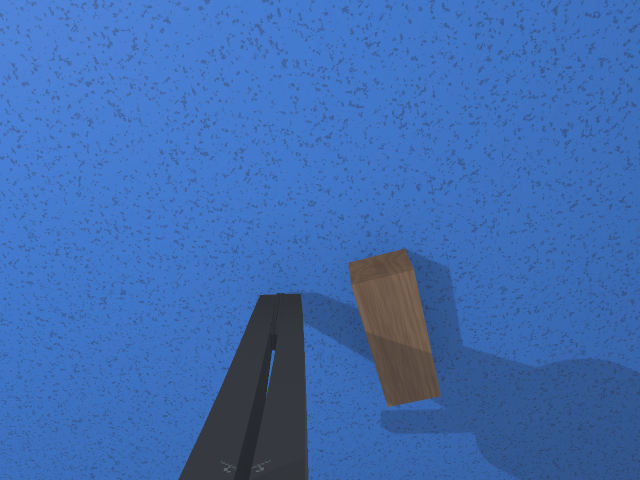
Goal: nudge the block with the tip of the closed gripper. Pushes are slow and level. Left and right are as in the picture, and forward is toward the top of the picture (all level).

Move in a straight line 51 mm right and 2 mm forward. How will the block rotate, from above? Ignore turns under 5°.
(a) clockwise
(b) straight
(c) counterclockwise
a

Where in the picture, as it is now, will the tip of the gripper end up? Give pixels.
(415, 296)

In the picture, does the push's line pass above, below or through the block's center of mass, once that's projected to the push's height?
Above it
